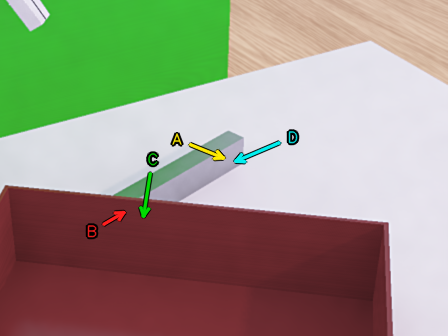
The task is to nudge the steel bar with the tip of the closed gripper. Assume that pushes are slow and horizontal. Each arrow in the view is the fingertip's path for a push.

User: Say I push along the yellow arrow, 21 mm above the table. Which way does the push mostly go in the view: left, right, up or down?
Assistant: right

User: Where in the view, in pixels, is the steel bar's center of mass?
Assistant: (181, 178)

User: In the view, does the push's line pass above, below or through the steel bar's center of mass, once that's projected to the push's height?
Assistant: Above it

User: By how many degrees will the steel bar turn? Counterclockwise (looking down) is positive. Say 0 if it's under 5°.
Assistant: -20
